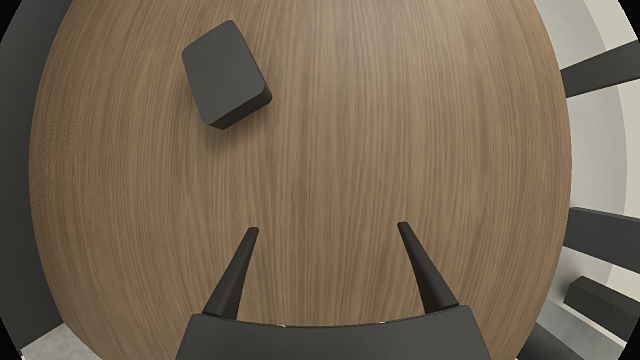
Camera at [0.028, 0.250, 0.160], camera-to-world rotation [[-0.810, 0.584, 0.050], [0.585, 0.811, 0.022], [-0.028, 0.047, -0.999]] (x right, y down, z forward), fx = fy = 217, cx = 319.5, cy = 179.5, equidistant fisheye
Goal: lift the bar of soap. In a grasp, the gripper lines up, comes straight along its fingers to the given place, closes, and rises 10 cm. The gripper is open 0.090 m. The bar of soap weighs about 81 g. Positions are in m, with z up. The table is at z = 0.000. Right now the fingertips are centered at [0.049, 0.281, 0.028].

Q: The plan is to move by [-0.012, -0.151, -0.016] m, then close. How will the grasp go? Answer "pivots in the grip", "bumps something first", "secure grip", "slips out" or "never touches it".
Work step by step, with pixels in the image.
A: Open fingertips: [185, 68] and [283, 48]
Their height above the table: 0.012 m
Way in: clear.
The fingers overlap it by 0.015 m from their tips.
Width at the pads: 0.056 m
Once gripped, the pads press on it about 15° from head-on.
Weight: about 81 g
Center of mass: [223, 72]
The pads can hold that.
Answer: secure grip

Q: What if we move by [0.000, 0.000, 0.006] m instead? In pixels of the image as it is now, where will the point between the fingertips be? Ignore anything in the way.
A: [328, 231]

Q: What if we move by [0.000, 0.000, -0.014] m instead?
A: [327, 222]

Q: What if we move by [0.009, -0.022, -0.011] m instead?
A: [297, 206]

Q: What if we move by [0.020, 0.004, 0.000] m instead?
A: [307, 250]

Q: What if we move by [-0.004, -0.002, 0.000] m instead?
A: [331, 222]
